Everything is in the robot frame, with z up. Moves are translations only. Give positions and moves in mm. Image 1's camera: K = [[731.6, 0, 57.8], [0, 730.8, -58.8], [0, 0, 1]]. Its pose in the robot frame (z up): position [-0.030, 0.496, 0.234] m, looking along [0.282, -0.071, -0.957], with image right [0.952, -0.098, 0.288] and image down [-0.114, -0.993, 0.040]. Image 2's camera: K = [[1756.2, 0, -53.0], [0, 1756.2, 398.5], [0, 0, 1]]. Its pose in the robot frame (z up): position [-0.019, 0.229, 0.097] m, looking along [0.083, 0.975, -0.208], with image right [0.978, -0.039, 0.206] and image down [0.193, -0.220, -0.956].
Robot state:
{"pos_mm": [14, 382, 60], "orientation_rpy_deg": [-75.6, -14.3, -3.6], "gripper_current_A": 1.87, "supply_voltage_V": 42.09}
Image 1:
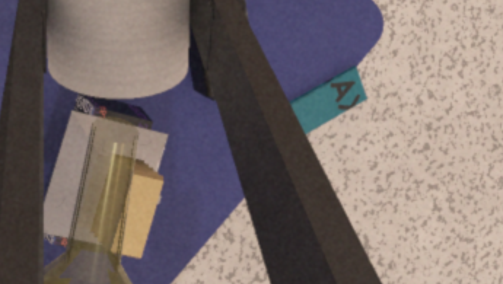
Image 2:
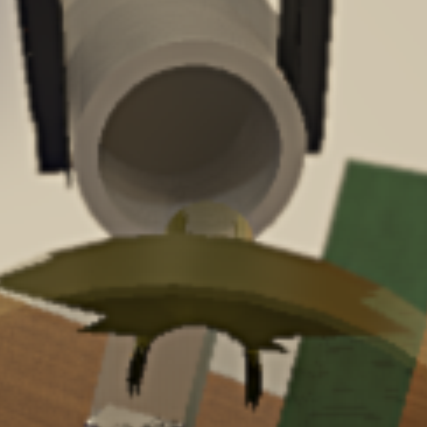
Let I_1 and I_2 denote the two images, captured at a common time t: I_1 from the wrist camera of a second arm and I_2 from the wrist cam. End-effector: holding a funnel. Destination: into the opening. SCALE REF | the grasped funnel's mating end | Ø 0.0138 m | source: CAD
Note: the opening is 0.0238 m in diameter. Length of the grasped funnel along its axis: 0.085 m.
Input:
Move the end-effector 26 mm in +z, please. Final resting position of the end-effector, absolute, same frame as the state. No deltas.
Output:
[14, 382, 86]
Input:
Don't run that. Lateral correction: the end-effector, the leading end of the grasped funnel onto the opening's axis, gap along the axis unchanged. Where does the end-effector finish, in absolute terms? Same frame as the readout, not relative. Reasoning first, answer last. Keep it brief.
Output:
Now at [14, 382, 60]
Move by [-1, -1, 5]
x: 14 - 1 = 13
y: 382 - 1 = 381
z: 60 + 5 = 65
So: [13, 381, 65]
